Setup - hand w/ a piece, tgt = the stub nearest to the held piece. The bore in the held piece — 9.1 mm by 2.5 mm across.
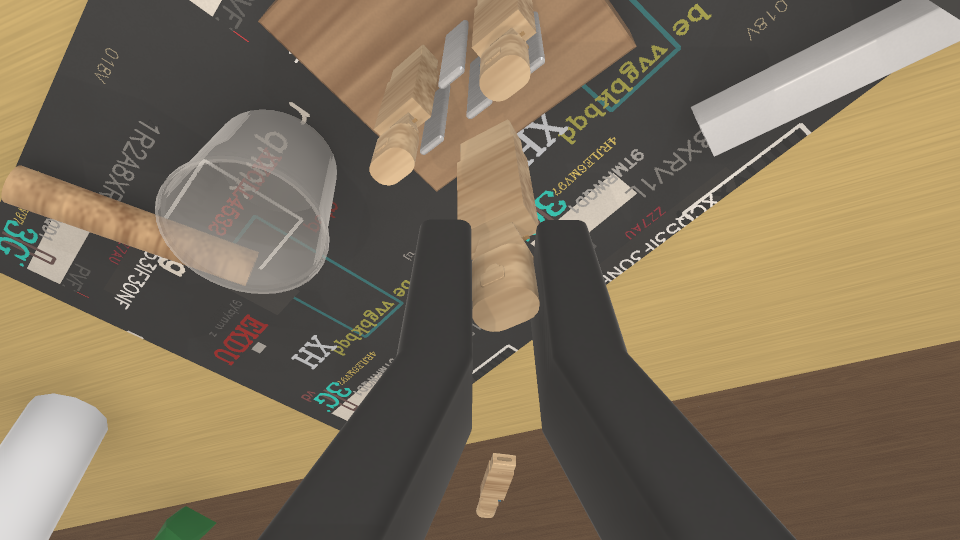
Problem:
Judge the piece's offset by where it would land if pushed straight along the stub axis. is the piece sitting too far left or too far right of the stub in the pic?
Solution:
too far right

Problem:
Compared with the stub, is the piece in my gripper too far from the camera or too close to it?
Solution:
It's too close to the camera.

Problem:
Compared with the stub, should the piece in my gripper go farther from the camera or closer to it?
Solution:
It should go farther from the camera.

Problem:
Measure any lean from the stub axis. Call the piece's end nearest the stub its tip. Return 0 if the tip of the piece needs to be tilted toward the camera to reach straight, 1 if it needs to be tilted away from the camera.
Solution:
0

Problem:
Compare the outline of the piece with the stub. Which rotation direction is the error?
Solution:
Clockwise

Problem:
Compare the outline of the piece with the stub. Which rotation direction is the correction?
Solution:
Counterclockwise

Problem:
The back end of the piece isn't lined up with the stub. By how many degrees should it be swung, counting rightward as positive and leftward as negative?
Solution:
-3°

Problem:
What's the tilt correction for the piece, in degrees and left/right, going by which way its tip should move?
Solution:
3° right

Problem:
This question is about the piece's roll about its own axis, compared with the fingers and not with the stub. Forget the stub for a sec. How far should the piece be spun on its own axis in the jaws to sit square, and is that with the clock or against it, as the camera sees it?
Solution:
30 degrees with the clock

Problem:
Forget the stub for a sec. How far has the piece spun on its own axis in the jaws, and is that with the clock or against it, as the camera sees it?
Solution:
30 degrees against the clock

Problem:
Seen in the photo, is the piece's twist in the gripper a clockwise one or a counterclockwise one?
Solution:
It's a counterclockwise twist.
